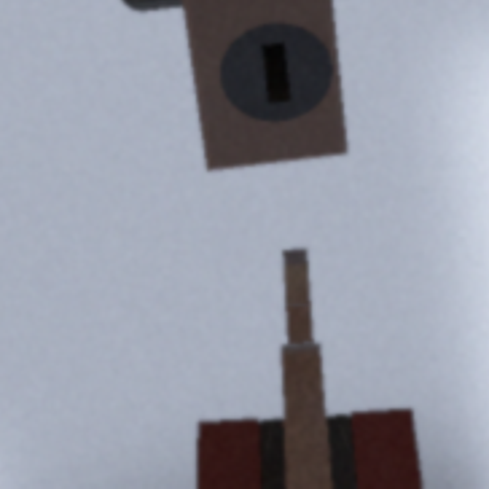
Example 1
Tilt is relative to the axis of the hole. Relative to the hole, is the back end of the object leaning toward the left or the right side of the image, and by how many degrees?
Toward the left side, 2 degrees
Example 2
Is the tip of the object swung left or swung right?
It's swung right.
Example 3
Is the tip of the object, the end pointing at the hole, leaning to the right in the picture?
Yes
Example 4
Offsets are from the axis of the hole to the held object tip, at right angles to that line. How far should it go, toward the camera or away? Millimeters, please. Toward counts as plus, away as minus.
+5.2 mm
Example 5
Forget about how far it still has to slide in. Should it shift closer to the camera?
Yes
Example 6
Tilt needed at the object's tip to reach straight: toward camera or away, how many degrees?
Away, 9°
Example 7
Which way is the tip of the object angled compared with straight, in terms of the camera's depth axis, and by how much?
Toward the camera, 9°
